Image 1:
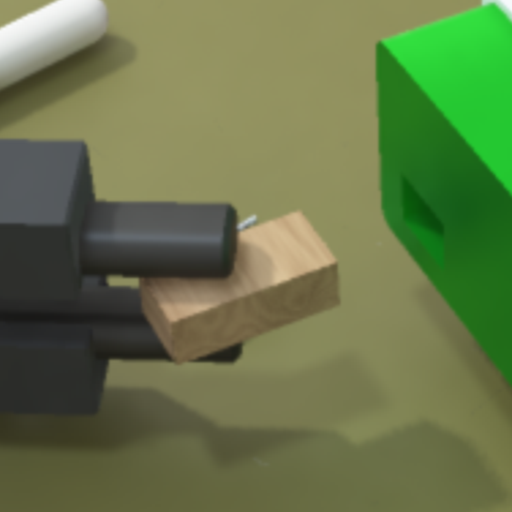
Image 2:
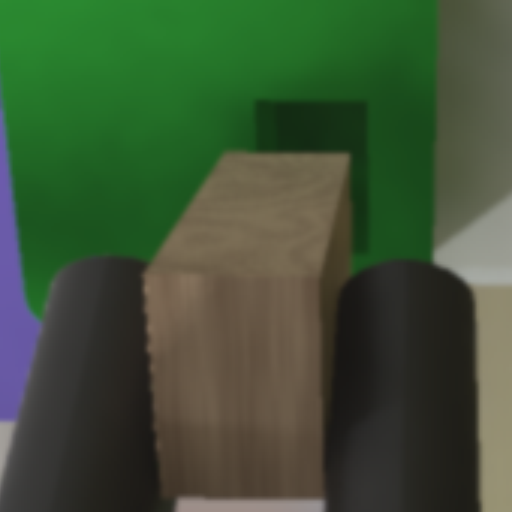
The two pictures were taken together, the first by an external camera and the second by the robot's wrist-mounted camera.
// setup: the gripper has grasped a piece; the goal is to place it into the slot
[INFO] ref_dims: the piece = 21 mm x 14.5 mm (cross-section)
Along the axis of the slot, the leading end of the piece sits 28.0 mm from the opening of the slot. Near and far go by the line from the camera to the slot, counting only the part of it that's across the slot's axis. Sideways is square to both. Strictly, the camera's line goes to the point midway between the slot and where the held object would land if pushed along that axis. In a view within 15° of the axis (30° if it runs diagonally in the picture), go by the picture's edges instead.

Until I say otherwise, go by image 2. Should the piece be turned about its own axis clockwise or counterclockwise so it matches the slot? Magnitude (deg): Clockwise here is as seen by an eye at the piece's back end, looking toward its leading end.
0°
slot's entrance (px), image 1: [422, 222]
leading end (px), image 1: [320, 257]
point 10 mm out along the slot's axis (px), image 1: [386, 235]
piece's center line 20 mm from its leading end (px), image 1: [245, 284]
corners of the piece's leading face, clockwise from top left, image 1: [300, 210], [337, 261], [340, 305], [303, 253]
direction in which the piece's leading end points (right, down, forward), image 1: [0.91, -0.34, 0.23]
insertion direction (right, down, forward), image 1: [0.91, -0.33, 0.23]
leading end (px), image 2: [289, 239]
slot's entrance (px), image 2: [312, 179]
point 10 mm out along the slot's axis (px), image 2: [306, 198]
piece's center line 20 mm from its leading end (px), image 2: [270, 297]
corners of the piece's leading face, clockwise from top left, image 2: [225, 152], [349, 154], [351, 322], [233, 321]
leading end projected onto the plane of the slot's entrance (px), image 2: [310, 181]
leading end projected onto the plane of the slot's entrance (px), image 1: [422, 220]
